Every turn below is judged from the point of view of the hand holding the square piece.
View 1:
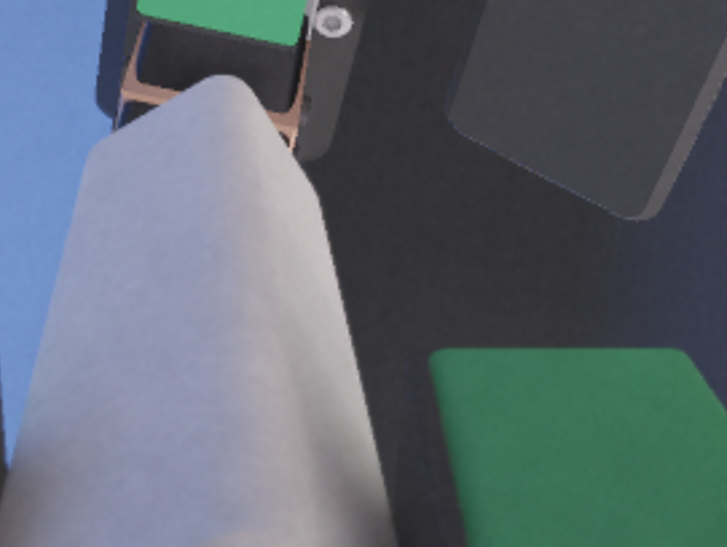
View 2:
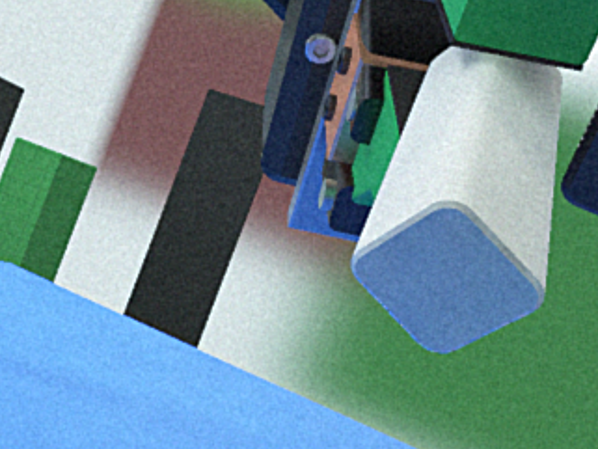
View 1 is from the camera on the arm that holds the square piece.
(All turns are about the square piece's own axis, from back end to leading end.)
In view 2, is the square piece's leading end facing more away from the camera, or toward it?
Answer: toward

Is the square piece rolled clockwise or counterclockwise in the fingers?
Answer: counterclockwise

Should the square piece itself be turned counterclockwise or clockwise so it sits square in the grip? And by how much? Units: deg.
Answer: 31° clockwise
